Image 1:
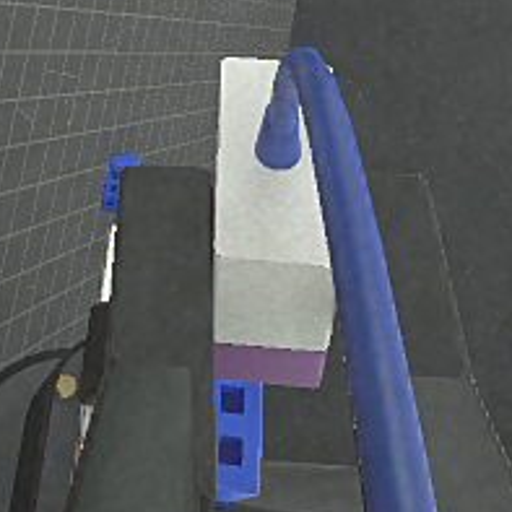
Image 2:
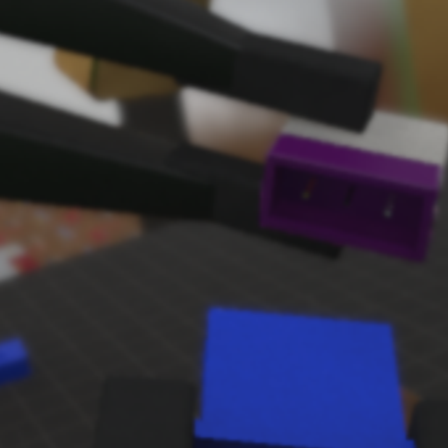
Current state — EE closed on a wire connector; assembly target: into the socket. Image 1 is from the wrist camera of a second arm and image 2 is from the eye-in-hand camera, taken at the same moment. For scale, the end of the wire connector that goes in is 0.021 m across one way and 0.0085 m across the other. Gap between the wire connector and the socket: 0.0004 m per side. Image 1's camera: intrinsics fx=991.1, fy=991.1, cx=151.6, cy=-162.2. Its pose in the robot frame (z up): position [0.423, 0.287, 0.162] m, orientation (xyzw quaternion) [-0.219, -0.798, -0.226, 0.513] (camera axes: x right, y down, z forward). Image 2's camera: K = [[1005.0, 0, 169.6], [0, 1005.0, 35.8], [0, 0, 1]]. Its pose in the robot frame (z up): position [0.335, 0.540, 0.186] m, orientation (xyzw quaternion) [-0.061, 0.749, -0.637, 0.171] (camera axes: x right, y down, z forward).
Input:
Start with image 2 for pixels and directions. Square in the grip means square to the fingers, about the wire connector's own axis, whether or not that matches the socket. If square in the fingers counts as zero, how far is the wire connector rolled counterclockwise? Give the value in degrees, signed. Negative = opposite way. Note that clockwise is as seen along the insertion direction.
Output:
-2
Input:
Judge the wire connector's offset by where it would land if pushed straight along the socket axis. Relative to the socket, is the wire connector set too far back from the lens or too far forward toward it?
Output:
Too far back from the lens, 2.2 mm.
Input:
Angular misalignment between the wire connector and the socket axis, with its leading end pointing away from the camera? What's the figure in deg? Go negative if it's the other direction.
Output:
-11
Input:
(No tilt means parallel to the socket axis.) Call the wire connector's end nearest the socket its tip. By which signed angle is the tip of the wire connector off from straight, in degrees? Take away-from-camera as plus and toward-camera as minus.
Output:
-11°
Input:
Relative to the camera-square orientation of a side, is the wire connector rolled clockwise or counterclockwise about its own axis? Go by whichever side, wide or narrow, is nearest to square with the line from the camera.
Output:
clockwise
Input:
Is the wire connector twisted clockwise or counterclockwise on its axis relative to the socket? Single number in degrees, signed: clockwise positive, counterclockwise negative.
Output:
2
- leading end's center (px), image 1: (232, 399)
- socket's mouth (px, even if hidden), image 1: (263, 277)
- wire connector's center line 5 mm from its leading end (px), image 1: (222, 404)
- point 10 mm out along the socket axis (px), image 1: (257, 321)
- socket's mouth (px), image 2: (344, 208)
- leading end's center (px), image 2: (295, 339)
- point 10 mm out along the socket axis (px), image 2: (331, 240)
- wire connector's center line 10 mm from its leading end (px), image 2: (297, 410)
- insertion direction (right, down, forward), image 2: [0.33, -0.29, 0.90]
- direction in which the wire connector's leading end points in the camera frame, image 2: [0.08, -0.54, 0.84]
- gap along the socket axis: 30.6 mm
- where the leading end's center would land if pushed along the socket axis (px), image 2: (342, 222)
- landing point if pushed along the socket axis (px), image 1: (244, 276)
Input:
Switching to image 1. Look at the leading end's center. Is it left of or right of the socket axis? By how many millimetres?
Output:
left, 2.2 mm
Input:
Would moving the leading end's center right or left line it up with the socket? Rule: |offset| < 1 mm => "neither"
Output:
right
